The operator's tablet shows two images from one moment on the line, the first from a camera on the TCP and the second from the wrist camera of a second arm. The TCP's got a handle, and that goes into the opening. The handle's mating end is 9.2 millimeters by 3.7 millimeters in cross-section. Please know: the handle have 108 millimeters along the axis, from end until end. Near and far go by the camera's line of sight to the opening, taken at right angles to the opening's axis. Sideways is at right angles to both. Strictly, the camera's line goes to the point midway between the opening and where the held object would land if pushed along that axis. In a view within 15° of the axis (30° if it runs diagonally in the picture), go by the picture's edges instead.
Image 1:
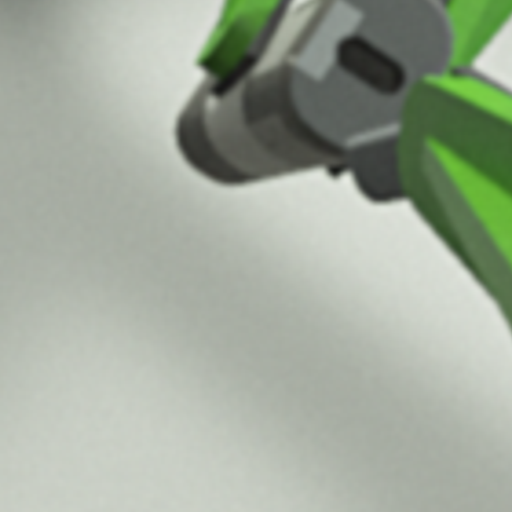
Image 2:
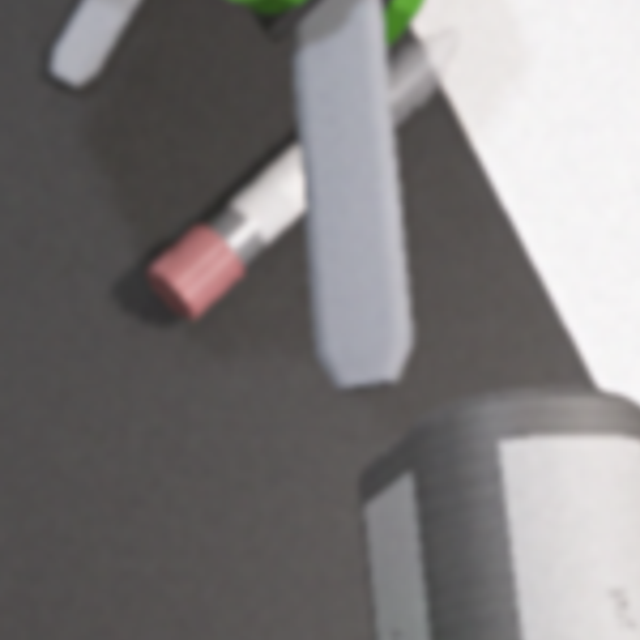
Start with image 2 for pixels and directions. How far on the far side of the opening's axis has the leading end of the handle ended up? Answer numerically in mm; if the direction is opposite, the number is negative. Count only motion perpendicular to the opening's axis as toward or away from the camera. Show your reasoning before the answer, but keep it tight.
Image 2: leading end at (366, 386), opening at (491, 438)
Image 1: leading end at (357, 173), opening at (370, 65)
Let g be the gap along the axis, d the offset away from image 2's camera, and s the offset to the right in image 2
s ≈ -10.2 mm
In image 2 it looks 6.5 mm out along the axis: 0.96 g - 0.28 d - 0.01 s = 6.5
In image 1 it looks -7.0 mm out along the axis: 0.36 g - 0.92 d - 0.17 s = -7.0
Solving: g = 10.6 mm, d = 13.7 mm
Answer: 13.7
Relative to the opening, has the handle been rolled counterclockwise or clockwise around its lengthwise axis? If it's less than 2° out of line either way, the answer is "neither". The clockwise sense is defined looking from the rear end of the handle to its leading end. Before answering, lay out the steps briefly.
Across its leading end, its midline runs from (338, 391) to (395, 381)
Matched to the opening, that would run from (339, 386) to (394, 387)
So it's rolled about 33° clockwise
Answer: Clockwise
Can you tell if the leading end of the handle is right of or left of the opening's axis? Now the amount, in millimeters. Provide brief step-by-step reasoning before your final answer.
Leading end at (366, 386), opening at (491, 438)
Gap along the axis ≈ 10.8 mm
Pushed straight in, it lands at (377, 491)
Its miss has a component of 119.3 px left
Scale that way ≈ 11.67 px/mm
Offset = 119.3 / 11.67 = 10.2 mm
Answer: Left, 10.2 mm
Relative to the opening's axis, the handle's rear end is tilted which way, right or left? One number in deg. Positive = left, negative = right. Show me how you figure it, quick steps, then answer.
Leading end at (366, 386)
30 mm back along its center line: (343, 112)
If it were straight, that would be at (339, 112)
The difference has a component of 4.2 px right
At about 10.36 px/mm, that's 4.2 / 10.36 = 0.4 mm
Its rear end leans asin(0.4 / 30) = 1° that way, so its leading end points left
Answer: -1
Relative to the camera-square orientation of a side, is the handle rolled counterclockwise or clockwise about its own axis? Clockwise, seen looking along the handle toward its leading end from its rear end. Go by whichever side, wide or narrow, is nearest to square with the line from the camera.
Clockwise
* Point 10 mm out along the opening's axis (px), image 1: (396, 54)
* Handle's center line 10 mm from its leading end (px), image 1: (384, 167)
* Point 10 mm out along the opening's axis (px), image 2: (479, 331)
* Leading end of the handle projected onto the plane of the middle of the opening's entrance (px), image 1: (331, 178)
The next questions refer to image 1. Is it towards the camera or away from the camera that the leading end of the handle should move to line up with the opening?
Away
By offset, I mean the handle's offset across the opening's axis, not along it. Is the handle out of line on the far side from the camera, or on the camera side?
On the camera side, 10.6 mm.
